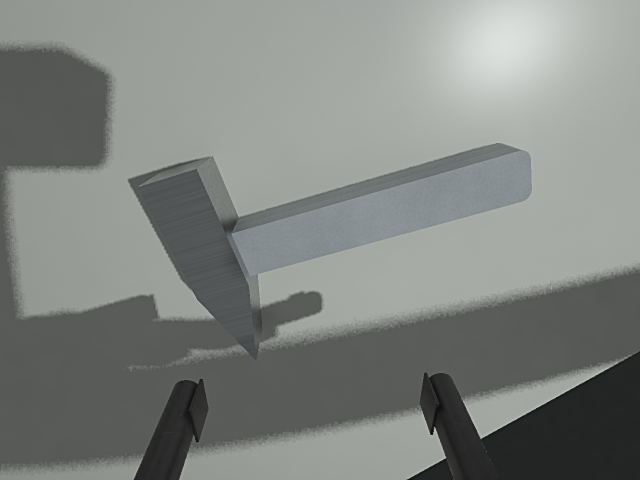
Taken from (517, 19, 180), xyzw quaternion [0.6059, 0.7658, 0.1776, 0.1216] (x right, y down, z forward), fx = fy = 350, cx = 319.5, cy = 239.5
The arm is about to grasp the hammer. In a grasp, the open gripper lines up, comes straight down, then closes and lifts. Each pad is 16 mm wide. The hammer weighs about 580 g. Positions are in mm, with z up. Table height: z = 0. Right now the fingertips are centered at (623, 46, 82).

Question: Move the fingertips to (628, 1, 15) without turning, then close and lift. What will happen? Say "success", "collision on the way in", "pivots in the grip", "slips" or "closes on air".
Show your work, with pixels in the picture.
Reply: Open fingertips: (153, 288) and (305, 285)
Their height above the table: 15 mm
Way in: clear.
The fingers overlap it by 13 mm from their tips.
Width at the pads: 28 mm
Once gripped, the pads press on it about 10° from head-on.
Weight: about 580 g
Center of mass: (228, 247), 24 mm horizontally from the middle of where it's gripped
The pads can hold that.
Answer: success
